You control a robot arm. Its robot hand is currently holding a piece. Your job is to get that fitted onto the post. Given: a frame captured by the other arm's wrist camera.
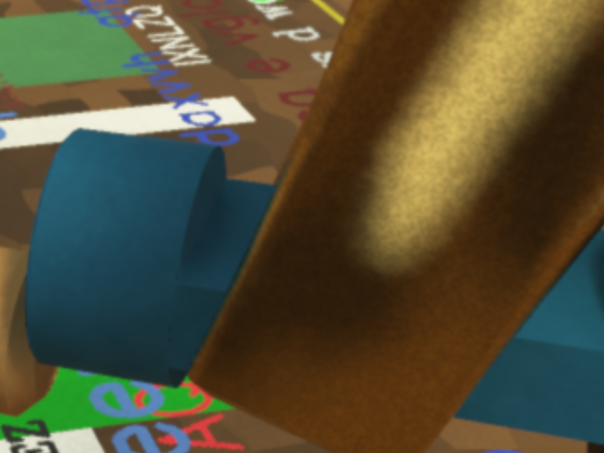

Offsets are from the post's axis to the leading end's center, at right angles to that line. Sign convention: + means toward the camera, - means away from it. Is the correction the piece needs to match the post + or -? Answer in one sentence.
The correction is -.
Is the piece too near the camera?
Yes
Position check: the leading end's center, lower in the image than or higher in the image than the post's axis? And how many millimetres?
Higher, 7.8 mm
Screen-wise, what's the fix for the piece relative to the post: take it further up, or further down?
Take it further down on the screen.
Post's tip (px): (52, 339)
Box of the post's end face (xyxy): [34, 280, 68, 397]
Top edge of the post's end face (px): (62, 280)
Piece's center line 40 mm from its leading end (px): (571, 326)
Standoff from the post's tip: 0.3 mm
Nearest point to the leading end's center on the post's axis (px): (55, 340)
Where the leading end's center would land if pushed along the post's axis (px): (57, 246)
